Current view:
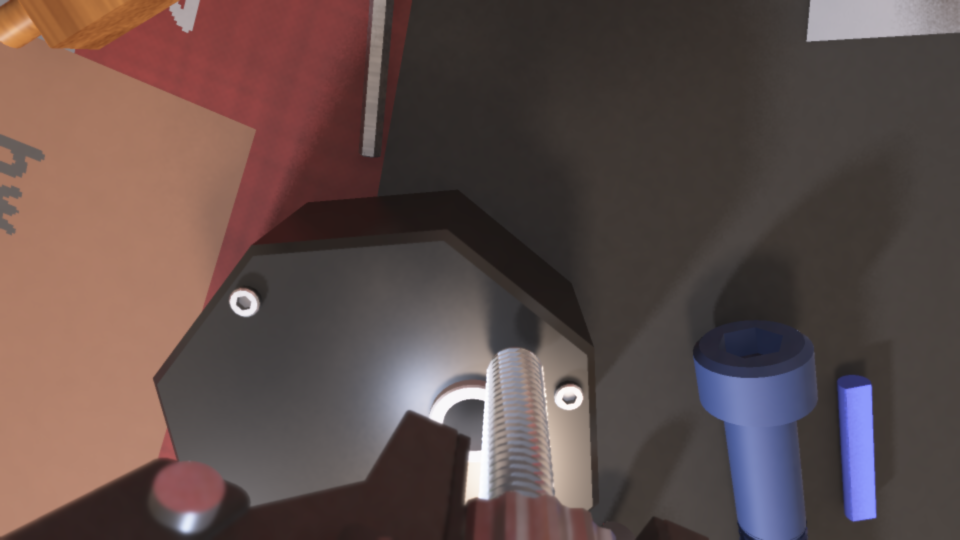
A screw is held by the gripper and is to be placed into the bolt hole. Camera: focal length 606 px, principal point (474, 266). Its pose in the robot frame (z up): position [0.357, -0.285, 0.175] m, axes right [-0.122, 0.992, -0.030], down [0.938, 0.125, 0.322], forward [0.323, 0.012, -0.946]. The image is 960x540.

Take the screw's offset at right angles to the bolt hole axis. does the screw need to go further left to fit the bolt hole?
yes
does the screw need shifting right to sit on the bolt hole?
no
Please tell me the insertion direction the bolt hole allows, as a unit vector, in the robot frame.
[0.00, 0.00, -1.00]
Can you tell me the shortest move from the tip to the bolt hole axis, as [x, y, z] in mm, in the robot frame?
[13.8, -5.9, 0.0]
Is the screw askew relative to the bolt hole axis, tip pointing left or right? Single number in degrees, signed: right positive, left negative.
1.4
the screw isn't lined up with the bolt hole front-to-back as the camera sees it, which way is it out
forward, toward the camera
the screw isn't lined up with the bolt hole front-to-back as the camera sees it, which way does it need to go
back, away from the camera
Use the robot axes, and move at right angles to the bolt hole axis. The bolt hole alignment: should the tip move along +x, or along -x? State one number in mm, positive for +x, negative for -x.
13.8
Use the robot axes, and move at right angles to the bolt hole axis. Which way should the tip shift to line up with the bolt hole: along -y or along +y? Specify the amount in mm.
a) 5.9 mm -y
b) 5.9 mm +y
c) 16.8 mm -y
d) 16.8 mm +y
a
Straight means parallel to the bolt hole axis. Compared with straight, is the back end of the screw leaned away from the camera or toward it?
Away from the camera
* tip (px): (515, 370)
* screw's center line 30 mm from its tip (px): (517, 488)
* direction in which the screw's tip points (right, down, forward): [0.05, -0.36, 0.93]
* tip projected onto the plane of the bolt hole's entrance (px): (514, 364)
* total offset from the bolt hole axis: 15.0 mm
